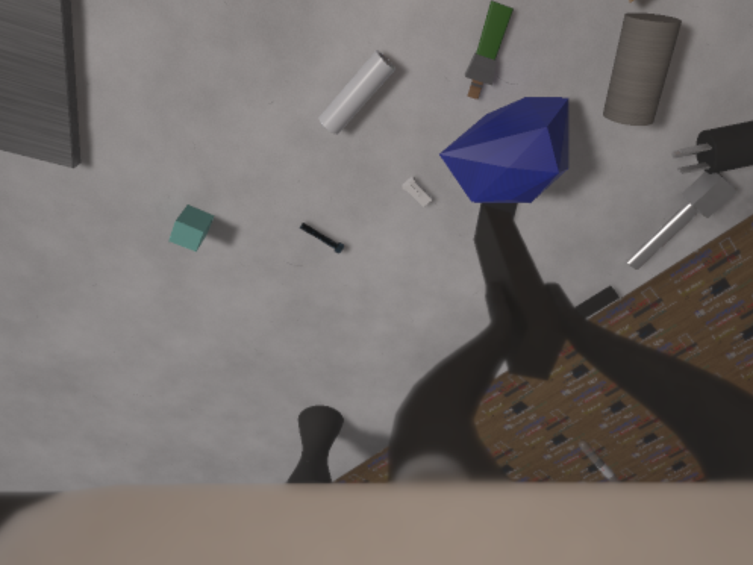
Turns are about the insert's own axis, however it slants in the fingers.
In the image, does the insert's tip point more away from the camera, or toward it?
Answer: Away

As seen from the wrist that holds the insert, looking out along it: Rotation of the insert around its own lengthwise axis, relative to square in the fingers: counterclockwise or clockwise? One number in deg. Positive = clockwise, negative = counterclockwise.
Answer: 14

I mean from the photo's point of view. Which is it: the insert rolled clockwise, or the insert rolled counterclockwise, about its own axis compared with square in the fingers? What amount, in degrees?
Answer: Clockwise, 14°

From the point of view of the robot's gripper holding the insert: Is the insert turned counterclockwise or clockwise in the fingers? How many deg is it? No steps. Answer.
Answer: Clockwise, 14°
